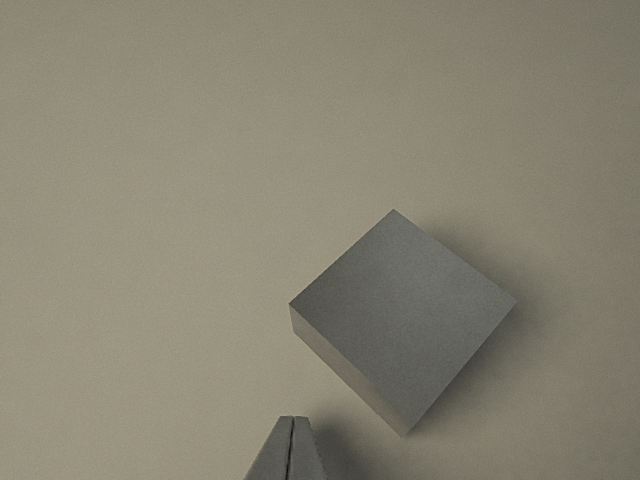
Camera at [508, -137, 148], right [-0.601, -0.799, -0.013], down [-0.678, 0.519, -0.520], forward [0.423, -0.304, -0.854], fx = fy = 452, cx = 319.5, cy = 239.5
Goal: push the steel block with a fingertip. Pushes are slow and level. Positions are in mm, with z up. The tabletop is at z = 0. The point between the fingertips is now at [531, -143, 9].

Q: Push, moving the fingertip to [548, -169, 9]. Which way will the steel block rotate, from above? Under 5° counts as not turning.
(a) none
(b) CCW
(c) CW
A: c

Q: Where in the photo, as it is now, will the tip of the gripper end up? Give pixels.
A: [330, 328]

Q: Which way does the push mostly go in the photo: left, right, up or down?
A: up

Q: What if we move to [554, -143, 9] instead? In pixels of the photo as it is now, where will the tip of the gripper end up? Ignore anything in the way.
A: [252, 364]
